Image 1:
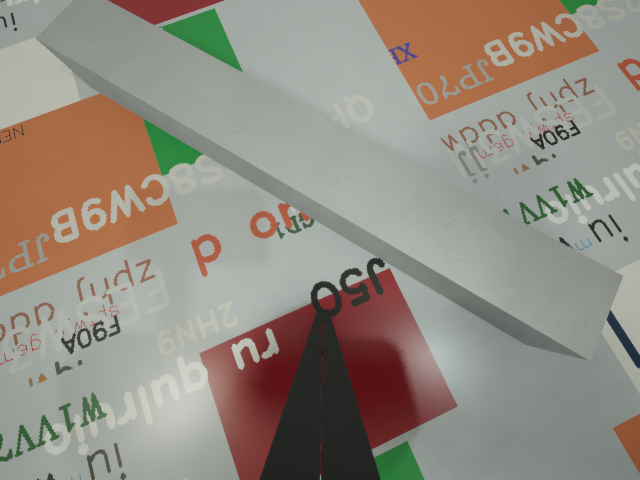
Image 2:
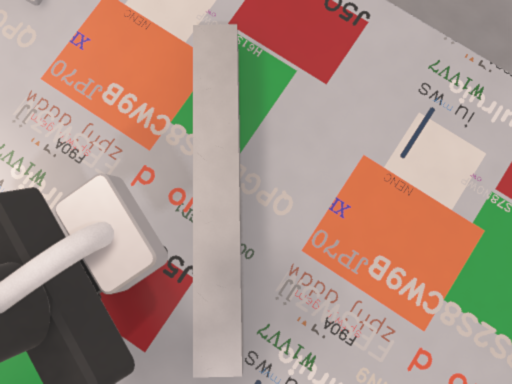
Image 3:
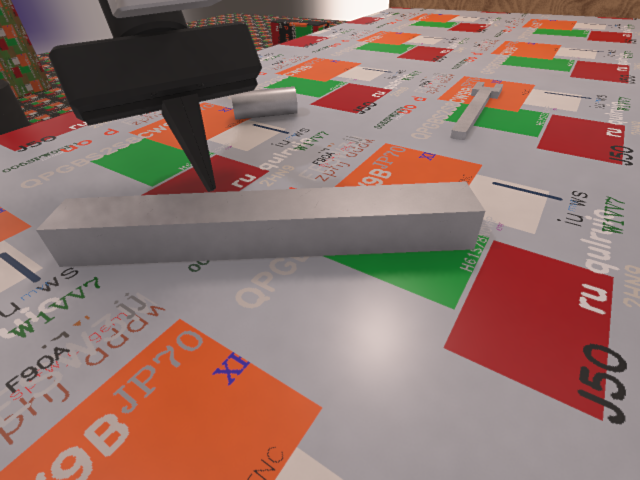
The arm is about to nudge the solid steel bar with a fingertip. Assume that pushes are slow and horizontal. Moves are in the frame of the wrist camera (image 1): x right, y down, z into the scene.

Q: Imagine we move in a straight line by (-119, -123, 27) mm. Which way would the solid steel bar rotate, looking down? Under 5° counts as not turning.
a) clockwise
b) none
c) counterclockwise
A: b
